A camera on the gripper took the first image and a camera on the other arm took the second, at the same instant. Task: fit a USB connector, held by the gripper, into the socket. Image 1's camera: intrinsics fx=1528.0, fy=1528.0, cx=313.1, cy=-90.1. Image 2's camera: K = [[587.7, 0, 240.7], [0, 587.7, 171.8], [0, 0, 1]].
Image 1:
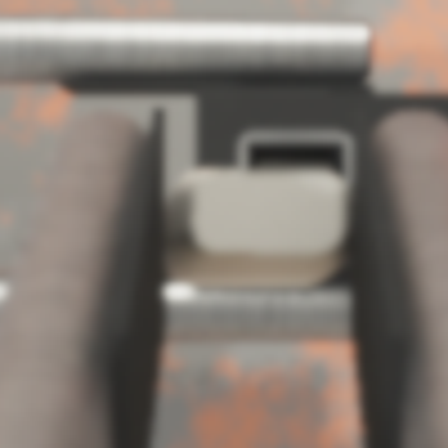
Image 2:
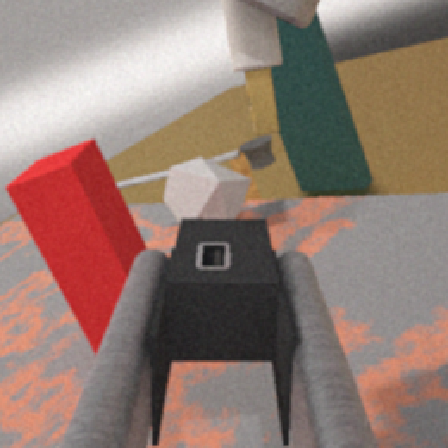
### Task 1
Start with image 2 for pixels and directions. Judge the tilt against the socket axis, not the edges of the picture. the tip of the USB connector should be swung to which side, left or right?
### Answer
left
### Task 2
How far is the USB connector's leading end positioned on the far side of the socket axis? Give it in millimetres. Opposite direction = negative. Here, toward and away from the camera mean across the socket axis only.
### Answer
-8
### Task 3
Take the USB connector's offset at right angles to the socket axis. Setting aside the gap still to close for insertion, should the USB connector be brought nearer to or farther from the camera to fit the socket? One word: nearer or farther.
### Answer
farther
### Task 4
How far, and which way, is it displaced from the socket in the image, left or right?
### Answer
10 mm right
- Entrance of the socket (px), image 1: (296, 160)
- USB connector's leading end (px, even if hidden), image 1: (236, 254)
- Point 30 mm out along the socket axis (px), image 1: (310, 161)
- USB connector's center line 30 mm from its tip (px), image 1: (265, 214)
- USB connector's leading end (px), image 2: (265, 130)
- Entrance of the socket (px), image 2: (213, 255)
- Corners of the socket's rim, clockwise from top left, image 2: (203, 244), (225, 244), (225, 267), (200, 266)
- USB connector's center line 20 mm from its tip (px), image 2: (249, 25)
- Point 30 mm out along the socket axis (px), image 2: (214, 120)
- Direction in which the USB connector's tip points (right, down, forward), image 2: [0.16, 0.97, 0.18]
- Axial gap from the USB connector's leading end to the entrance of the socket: 30 mm
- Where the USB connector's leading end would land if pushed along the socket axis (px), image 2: (261, 270)
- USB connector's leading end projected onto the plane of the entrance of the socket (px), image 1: (232, 240)
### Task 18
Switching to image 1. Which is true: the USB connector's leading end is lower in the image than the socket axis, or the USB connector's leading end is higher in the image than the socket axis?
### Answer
Lower
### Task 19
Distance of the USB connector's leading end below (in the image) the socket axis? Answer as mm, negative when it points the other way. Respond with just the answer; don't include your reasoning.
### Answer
10
